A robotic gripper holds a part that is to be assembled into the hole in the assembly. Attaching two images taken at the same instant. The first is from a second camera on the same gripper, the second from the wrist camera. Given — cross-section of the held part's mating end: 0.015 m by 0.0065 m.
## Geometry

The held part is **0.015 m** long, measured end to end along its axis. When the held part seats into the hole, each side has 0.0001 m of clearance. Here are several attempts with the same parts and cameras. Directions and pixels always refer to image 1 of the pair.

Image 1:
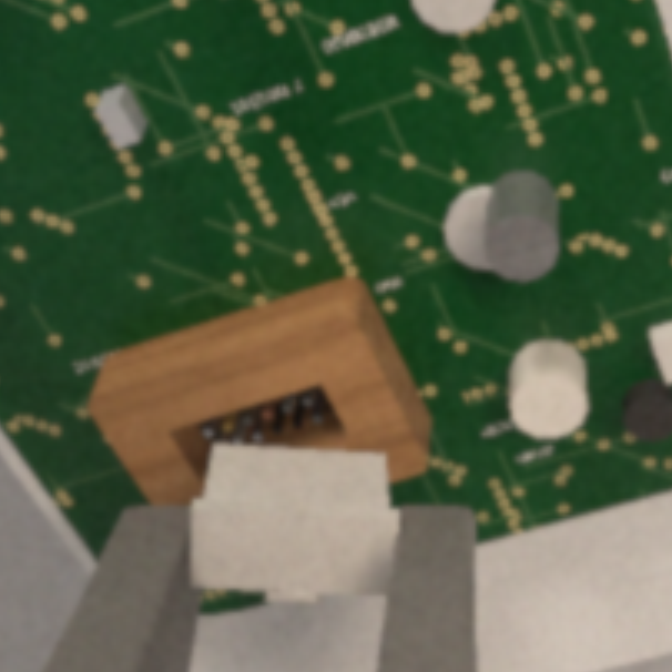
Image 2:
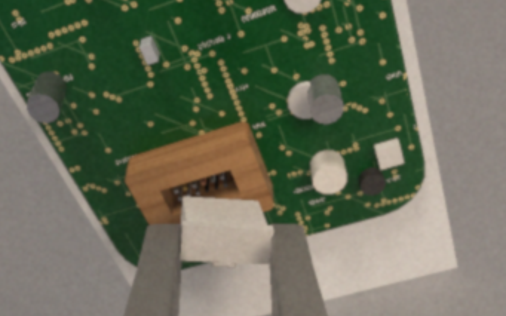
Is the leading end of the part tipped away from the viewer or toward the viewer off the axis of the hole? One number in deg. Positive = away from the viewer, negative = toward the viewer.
15
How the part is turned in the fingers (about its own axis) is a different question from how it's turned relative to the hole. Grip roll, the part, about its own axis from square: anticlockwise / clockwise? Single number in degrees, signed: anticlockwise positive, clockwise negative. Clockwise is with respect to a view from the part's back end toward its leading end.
-6
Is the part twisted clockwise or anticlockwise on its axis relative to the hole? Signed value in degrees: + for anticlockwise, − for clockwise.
-27
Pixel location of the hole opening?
(260, 436)

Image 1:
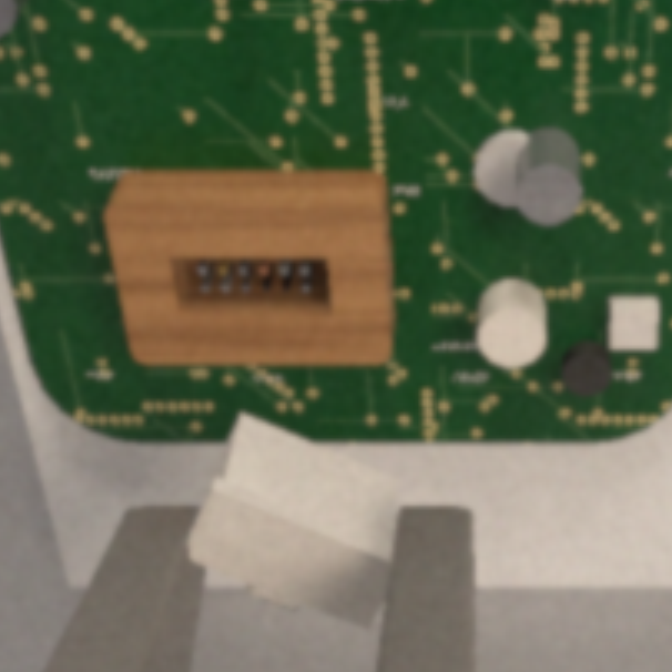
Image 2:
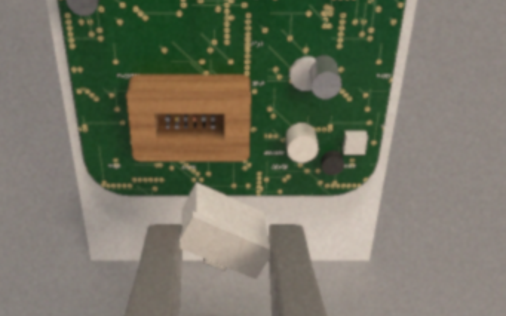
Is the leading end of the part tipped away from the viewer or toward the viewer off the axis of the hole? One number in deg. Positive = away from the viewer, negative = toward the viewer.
9
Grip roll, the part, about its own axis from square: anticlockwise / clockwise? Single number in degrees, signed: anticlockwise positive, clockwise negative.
-27
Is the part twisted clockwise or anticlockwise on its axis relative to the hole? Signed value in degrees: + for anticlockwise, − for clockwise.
-27
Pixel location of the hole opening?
(252, 287)

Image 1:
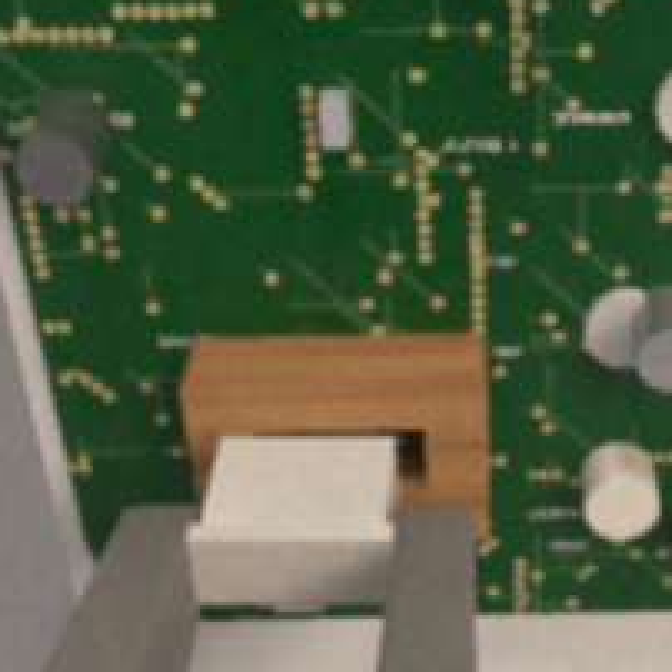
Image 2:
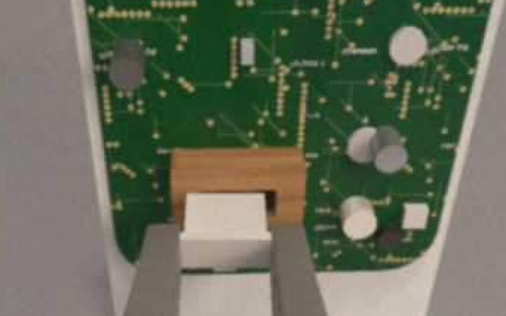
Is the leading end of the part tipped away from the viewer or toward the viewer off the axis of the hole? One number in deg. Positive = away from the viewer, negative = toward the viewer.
-3
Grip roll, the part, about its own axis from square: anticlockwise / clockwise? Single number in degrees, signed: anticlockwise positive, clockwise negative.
0
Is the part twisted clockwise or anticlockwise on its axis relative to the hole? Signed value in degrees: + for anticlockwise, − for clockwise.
0
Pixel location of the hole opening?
(340, 462)
